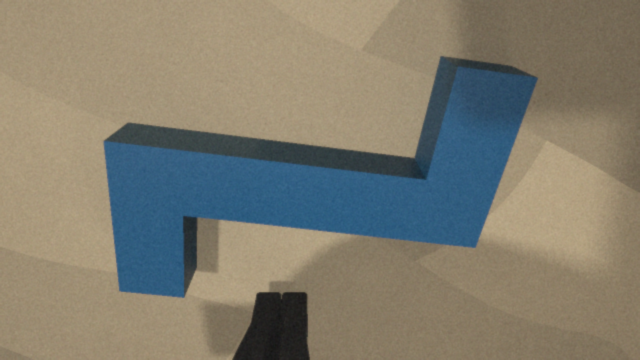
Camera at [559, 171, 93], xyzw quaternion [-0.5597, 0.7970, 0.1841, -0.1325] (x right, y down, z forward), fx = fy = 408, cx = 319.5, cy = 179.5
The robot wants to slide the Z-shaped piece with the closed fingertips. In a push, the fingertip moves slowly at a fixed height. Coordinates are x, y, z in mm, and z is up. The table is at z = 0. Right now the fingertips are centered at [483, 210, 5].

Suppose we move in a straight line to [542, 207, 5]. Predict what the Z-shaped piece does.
It slides, and turns clockwise by about 30° (seen from above).

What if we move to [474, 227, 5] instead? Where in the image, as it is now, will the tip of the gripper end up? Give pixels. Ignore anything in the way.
[239, 345]
